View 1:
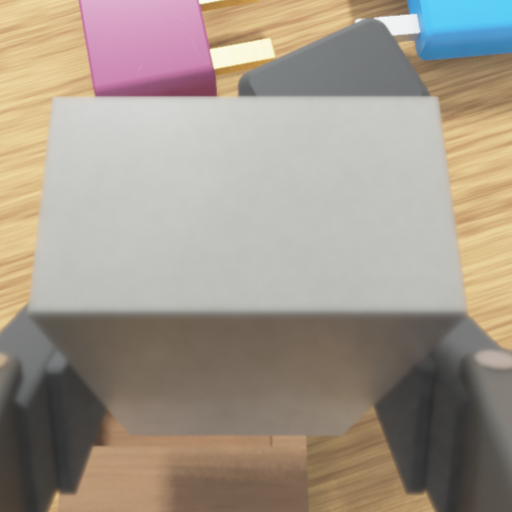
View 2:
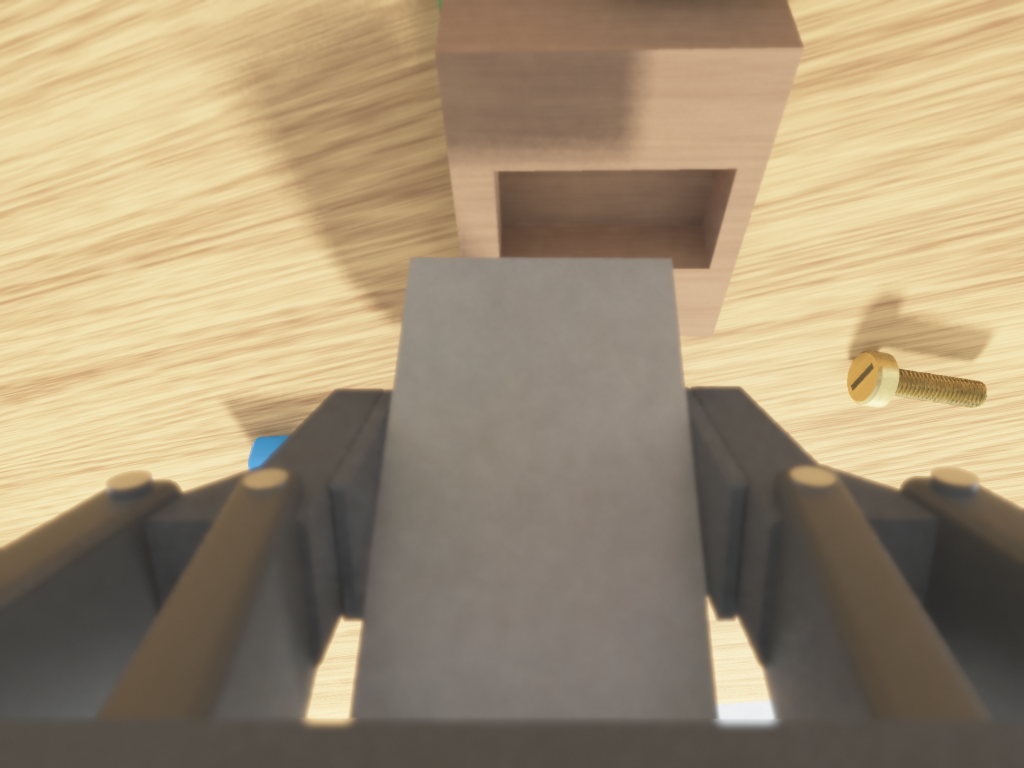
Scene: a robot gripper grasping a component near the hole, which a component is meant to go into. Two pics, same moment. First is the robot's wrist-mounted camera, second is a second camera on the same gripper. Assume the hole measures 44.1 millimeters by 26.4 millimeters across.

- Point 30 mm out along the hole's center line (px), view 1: (167, 364)
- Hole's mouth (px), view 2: (609, 223)
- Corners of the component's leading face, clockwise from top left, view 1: (136, 316), (334, 316), (342, 435), (130, 435)

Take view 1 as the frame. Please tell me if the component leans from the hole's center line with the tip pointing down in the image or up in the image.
Down

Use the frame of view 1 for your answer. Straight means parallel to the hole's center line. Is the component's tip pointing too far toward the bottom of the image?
Yes
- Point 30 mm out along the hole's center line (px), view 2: (619, 346)
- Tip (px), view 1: (235, 373)
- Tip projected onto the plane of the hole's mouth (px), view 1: (235, 389)
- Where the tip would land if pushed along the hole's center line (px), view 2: (539, 223)
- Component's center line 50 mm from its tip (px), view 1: (240, 293)

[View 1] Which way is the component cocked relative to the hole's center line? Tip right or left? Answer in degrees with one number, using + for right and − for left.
-1

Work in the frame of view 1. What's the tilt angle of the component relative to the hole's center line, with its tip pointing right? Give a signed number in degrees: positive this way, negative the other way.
-1
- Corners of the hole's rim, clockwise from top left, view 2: (493, 171), (737, 168), (709, 268), (500, 270)
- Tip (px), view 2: (540, 303)
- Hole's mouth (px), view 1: (179, 389)

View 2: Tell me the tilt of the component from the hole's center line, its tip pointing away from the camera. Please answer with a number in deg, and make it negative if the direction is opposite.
-3

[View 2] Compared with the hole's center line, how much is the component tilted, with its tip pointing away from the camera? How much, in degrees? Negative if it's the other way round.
-3
